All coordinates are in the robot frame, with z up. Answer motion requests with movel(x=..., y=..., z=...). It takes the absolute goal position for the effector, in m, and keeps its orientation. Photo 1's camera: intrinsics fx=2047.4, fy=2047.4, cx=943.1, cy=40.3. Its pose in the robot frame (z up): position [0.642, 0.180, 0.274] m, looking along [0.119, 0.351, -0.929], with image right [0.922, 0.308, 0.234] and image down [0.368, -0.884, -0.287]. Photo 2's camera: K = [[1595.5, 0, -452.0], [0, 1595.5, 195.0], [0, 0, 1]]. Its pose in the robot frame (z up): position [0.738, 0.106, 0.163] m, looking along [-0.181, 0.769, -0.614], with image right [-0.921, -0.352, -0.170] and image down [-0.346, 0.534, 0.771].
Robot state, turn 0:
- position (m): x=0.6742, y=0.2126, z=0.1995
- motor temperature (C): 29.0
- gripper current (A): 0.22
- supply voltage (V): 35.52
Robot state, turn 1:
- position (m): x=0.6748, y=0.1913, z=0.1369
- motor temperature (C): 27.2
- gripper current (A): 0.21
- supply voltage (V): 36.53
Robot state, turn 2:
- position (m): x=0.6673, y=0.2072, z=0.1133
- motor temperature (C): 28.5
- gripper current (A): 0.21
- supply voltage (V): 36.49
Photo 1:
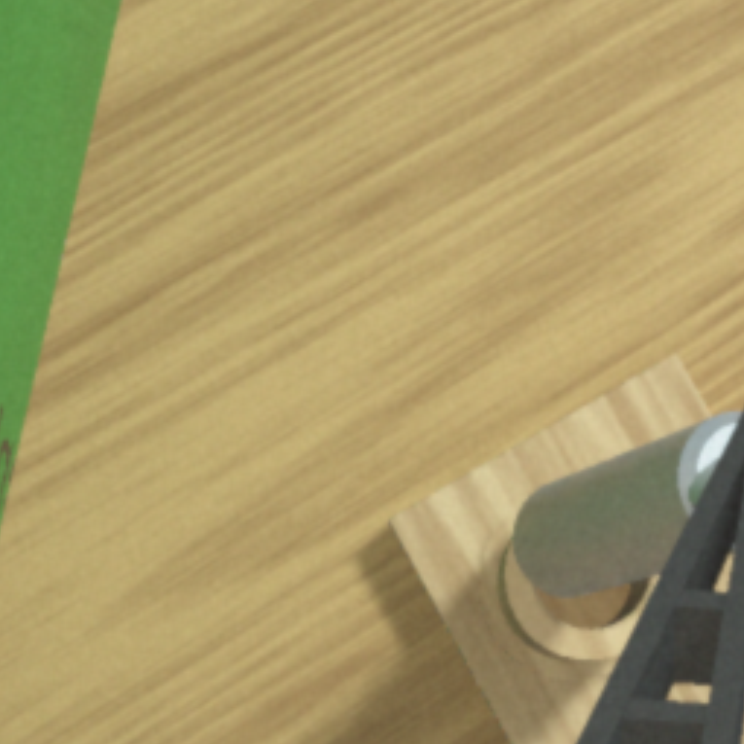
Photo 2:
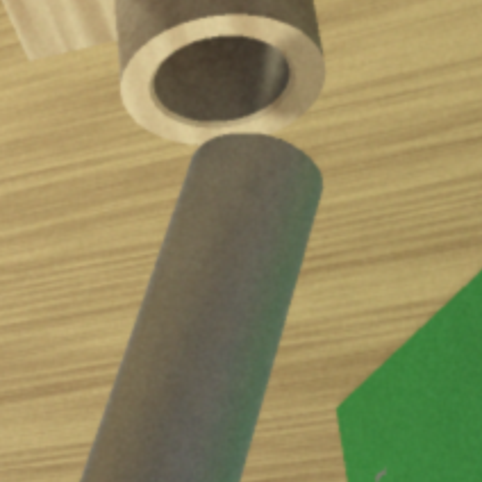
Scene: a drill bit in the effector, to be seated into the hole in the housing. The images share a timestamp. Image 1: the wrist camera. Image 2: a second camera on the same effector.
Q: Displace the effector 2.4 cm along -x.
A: movel(x=0.6433, y=0.2072, z=0.1133)
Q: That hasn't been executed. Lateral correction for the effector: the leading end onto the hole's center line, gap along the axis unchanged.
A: movel(x=0.6716, y=0.2060, z=0.1133)
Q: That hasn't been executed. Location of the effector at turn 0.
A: x=0.6742, y=0.2126, z=0.1995
